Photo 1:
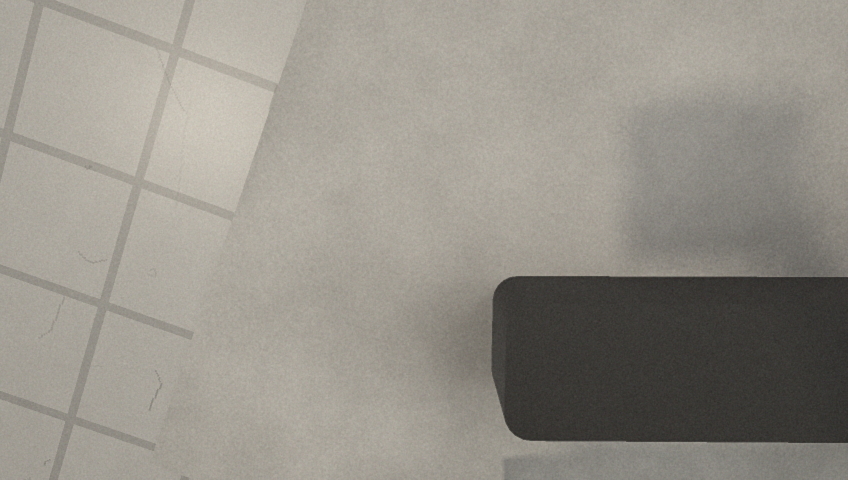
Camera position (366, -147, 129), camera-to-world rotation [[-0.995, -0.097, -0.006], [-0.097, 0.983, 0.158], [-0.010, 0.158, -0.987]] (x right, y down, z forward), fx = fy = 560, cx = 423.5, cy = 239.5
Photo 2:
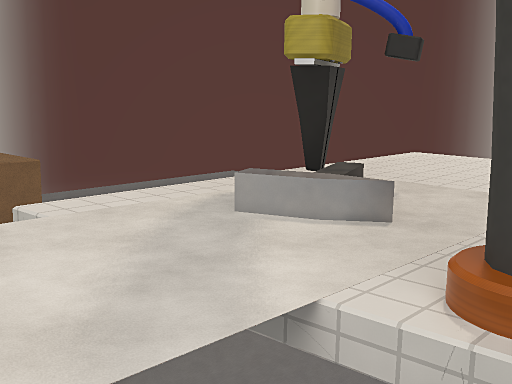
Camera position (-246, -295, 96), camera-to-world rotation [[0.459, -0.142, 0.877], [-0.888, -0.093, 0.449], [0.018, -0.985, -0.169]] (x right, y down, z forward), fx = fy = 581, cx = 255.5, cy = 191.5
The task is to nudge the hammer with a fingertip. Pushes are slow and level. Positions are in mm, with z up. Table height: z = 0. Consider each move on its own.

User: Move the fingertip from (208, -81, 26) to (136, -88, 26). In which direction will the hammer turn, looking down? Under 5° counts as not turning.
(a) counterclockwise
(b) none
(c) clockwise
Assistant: a

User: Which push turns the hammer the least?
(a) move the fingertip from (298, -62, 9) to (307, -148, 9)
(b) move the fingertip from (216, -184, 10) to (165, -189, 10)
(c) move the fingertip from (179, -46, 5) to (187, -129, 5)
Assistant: (c)

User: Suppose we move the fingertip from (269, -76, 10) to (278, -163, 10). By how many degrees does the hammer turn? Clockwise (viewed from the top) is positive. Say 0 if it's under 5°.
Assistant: 40

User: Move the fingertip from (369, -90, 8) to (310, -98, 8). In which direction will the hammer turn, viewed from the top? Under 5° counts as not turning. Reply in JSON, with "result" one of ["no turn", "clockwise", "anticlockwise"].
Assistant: {"result": "no turn"}

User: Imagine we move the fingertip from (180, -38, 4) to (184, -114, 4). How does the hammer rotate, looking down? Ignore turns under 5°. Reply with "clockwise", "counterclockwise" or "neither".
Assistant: neither

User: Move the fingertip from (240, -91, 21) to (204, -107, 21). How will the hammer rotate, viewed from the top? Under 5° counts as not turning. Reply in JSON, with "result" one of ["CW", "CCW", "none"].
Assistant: {"result": "CW"}

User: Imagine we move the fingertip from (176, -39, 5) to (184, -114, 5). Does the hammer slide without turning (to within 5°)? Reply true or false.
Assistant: true

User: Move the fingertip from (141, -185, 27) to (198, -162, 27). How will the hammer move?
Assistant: It slides, and turns counterclockwise by about 25° (seen from above).
